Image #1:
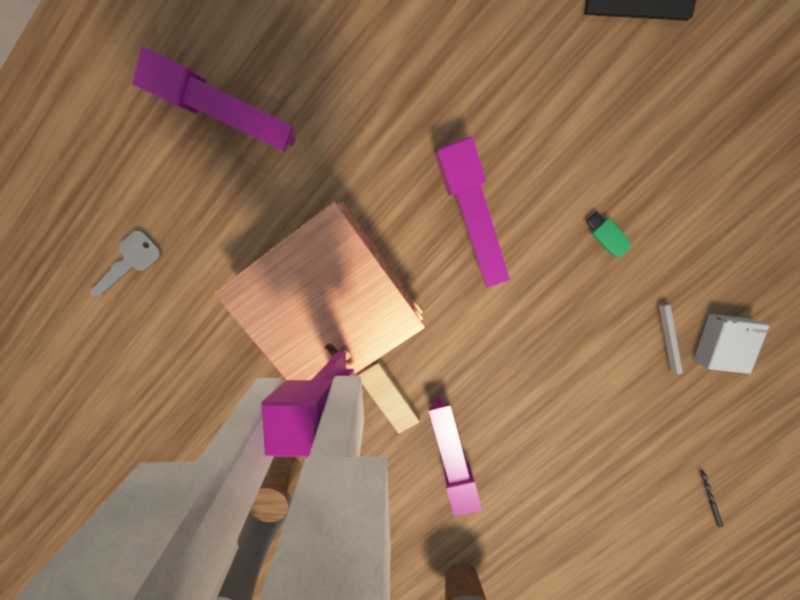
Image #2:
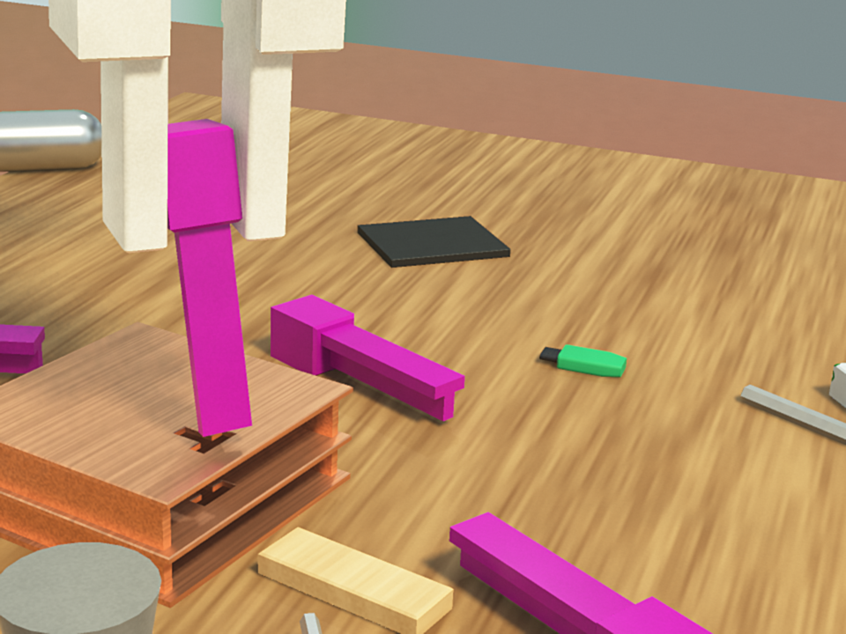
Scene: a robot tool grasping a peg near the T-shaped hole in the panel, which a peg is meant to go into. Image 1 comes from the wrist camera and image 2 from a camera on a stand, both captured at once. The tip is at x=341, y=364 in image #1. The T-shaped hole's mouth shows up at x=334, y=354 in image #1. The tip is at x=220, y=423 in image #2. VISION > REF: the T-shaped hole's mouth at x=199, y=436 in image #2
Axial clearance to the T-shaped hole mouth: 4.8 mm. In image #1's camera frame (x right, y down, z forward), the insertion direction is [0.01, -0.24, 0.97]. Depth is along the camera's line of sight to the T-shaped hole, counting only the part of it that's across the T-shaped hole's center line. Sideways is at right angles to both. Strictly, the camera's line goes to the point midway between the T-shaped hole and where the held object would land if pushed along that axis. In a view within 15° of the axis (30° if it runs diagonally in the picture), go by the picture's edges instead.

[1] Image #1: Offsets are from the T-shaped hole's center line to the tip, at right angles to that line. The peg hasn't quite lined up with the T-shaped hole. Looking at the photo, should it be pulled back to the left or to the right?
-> It should be pulled back to the left.
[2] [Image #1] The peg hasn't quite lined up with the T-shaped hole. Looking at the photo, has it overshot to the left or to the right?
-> It has overshot to the right.
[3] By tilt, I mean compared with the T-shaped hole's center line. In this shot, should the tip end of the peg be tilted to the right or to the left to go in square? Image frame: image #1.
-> It should be tilted to the left.
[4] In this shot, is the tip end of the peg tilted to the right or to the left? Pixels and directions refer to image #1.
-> It's tilted to the right.
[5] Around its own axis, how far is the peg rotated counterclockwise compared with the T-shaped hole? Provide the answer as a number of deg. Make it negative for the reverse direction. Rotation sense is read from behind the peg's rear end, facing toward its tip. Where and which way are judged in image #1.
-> -33.7
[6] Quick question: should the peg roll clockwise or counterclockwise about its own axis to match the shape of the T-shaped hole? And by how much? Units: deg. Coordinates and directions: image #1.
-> counterclockwise, 33.7°
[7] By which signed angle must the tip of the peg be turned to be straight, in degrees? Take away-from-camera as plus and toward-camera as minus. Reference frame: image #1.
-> -6.9°
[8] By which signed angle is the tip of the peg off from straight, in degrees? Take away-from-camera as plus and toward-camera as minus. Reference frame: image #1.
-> +6.9°
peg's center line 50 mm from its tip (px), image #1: x=315, y=397
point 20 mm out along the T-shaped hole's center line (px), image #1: x=327, y=370
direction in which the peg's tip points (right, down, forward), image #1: [0.07, -0.09, 0.99]
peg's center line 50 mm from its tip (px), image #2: x=198, y=240
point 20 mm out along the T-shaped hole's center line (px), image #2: x=198, y=368
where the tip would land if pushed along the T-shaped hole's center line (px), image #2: x=220, y=439
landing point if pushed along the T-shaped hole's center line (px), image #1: x=343, y=360
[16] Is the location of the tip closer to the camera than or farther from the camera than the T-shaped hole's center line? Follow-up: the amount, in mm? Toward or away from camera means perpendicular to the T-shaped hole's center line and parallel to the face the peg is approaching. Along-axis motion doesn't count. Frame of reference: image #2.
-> closer, 2.3 mm
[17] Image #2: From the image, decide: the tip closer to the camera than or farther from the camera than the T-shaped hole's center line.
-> closer
